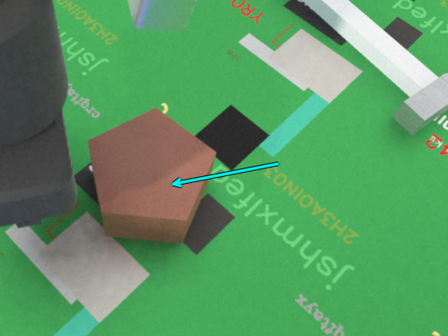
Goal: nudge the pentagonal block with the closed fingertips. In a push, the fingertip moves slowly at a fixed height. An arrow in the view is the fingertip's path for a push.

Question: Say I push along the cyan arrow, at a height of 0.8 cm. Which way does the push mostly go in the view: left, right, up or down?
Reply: left

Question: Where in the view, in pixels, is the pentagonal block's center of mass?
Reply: (149, 179)

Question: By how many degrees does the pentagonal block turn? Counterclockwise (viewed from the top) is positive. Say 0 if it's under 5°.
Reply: 0
